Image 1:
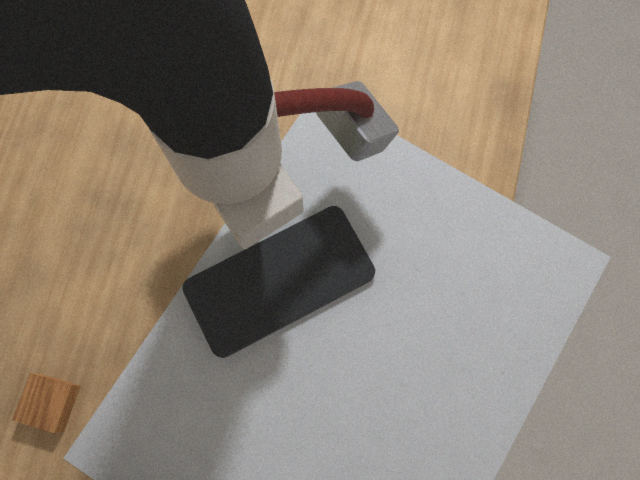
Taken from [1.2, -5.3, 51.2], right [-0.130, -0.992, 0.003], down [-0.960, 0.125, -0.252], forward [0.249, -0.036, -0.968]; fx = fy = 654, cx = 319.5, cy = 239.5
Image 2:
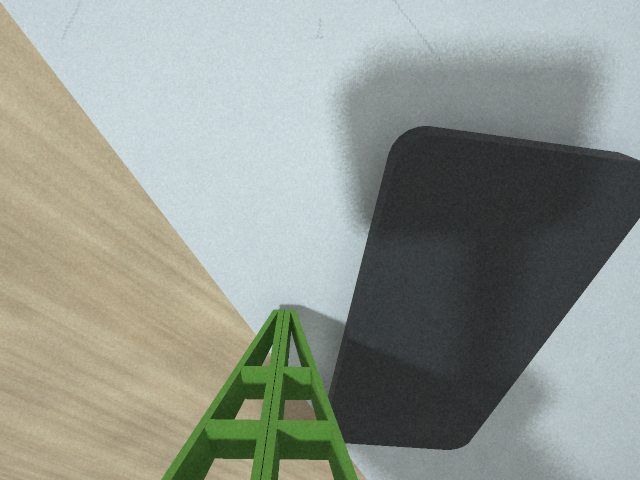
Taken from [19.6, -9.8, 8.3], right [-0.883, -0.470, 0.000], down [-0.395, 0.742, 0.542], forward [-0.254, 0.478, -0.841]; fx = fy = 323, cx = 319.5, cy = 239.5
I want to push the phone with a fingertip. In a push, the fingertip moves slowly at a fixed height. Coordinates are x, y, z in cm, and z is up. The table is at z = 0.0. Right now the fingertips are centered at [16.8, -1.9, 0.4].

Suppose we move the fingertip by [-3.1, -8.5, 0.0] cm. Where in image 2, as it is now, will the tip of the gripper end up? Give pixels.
[544, 145]

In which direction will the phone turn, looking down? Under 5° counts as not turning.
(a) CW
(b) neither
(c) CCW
a

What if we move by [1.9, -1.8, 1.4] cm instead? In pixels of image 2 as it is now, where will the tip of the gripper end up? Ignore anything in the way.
[244, 294]

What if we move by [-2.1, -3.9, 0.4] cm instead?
[404, 270]

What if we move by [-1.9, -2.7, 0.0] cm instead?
[374, 285]
